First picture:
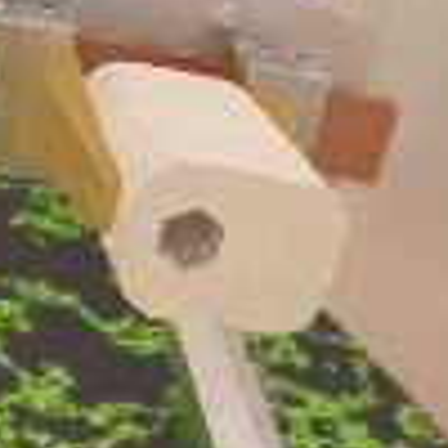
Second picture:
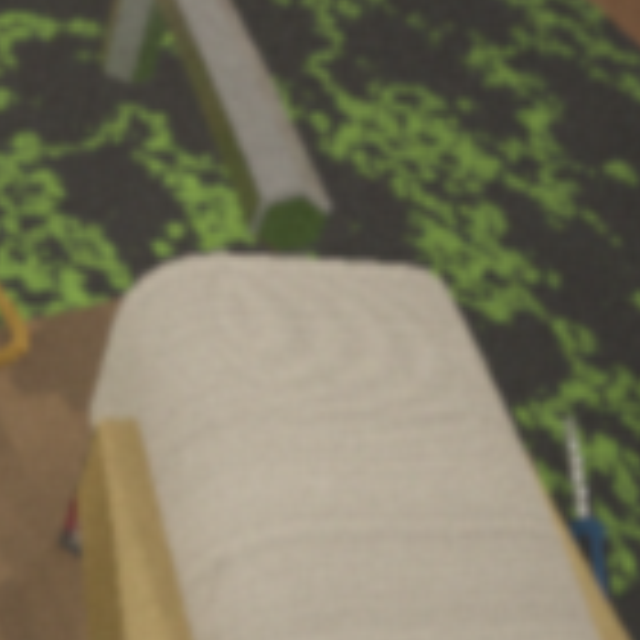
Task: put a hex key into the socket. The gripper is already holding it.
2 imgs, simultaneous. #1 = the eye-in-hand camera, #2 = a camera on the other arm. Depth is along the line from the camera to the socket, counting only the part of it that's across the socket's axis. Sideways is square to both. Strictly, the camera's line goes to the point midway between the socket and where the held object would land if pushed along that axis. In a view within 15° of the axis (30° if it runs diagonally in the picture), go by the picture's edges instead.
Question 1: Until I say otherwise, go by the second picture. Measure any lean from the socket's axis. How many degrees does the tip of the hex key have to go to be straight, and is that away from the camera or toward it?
2.0°, away from the camera
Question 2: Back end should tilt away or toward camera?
toward
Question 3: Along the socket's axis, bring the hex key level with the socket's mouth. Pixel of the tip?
[361, 389]
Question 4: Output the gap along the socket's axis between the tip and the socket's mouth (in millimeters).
24.7 mm
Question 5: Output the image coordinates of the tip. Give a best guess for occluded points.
[291, 223]
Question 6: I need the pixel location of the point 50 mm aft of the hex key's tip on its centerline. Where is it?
[196, 7]
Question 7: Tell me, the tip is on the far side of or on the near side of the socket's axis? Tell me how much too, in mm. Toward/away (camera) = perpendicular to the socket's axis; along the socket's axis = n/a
far side, 5.0 mm
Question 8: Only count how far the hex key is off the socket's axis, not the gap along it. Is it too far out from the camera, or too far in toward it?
Too far out from the camera, 5.0 mm.
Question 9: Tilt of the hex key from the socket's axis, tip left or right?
left
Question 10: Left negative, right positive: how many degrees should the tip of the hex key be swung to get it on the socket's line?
1.6°
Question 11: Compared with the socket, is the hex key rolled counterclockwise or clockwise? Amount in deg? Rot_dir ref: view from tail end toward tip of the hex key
counterclockwise, 3.2°
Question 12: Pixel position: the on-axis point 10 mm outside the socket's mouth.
[312, 289]
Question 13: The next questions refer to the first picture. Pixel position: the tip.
[201, 341]
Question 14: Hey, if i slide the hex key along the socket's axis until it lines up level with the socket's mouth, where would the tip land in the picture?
[162, 258]
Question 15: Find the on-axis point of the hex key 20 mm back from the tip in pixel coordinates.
[232, 430]
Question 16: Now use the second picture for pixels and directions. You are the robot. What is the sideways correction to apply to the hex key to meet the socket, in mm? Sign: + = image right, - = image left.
-0.8 mm
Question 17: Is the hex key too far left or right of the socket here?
right
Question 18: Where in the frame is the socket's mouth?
[342, 362]
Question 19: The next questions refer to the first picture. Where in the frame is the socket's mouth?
[190, 240]
